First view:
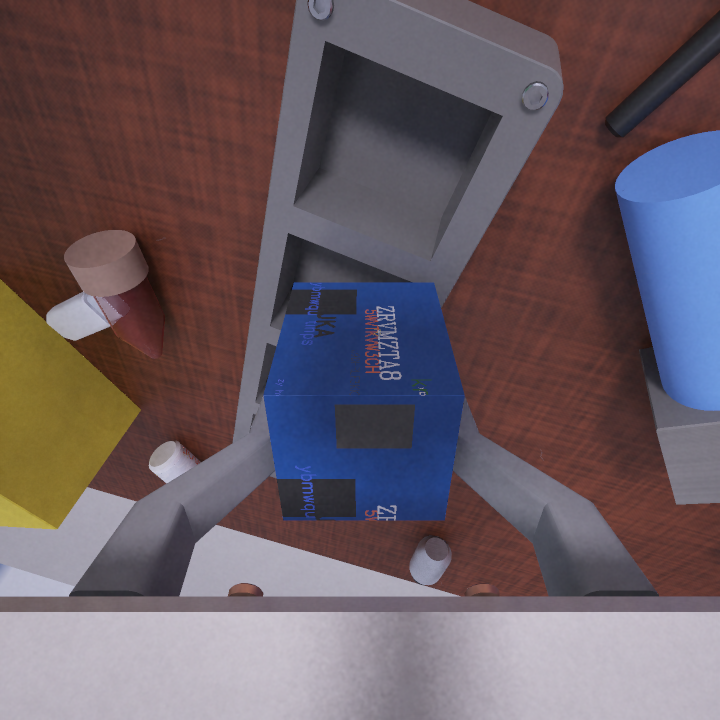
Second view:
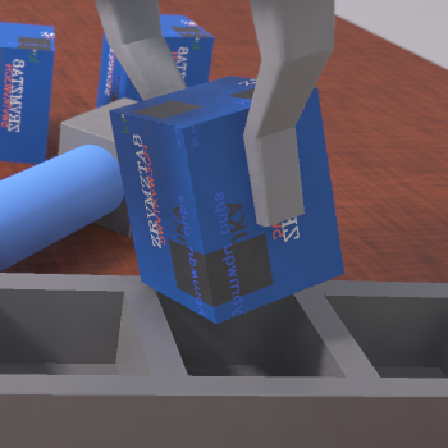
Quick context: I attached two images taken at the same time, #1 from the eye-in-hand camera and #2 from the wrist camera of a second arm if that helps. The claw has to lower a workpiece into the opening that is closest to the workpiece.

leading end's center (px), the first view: (364, 341)
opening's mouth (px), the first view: (337, 307)
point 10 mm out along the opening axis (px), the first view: (328, 327)
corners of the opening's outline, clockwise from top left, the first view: (288, 232), (418, 284), (377, 367), (269, 326)
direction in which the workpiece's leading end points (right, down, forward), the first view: [0.00, -0.58, 0.81]
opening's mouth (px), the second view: (245, 332)
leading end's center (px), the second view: (238, 278)
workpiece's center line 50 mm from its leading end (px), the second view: (210, 107)
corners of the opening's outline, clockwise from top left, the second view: (155, 291), (293, 294), (346, 377), (188, 375)
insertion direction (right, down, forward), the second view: [-0.09, 0.94, 0.34]
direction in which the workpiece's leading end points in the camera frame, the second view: [0.19, 0.96, 0.20]
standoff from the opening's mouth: 10 mm
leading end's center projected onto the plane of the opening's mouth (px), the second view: (233, 309)
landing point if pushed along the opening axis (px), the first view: (371, 320)
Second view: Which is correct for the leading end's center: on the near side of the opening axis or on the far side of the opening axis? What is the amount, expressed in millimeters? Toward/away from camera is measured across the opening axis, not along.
far side, 11 mm
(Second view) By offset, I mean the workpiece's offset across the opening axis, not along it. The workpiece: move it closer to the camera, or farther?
Closer
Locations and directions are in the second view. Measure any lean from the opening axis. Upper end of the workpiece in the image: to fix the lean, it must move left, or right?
right
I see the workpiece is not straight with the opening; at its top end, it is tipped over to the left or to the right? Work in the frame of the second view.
It is tipped to the left.
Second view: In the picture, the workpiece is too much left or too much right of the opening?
Too much left
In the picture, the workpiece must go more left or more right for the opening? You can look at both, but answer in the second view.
More right
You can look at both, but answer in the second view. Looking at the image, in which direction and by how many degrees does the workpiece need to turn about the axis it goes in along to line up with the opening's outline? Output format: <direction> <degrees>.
clockwise 18
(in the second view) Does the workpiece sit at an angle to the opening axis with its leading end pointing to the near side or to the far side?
near side
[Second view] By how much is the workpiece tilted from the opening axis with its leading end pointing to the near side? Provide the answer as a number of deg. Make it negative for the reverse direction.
4
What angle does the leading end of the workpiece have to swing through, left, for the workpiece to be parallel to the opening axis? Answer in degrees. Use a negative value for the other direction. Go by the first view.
-9
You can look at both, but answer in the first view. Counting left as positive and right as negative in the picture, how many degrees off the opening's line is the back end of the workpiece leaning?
-9°
